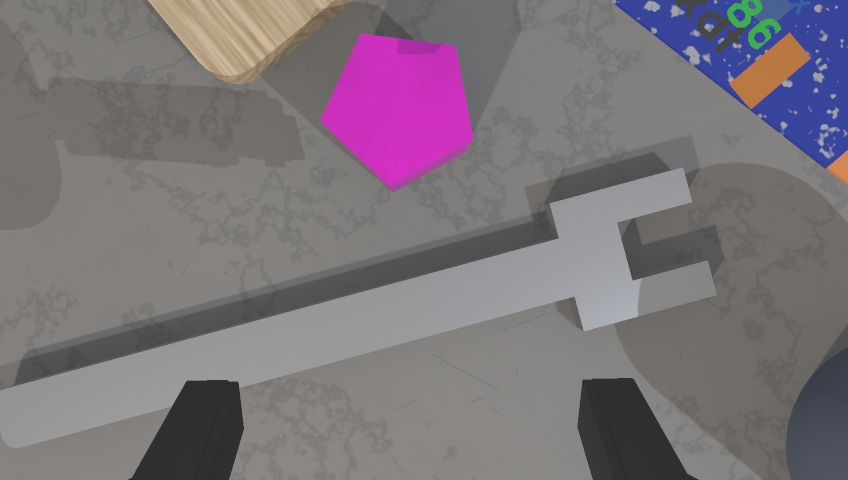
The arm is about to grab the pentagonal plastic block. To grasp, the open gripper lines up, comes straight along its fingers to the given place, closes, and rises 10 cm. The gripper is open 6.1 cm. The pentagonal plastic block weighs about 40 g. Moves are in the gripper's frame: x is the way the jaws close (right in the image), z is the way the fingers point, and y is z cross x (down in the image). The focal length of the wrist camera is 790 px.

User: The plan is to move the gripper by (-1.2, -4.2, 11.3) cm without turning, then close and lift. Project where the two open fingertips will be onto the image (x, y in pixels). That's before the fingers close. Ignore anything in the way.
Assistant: (260, 39) and (474, 39)

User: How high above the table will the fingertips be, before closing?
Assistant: 3.0 cm

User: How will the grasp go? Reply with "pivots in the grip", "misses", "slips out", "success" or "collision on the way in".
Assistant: success
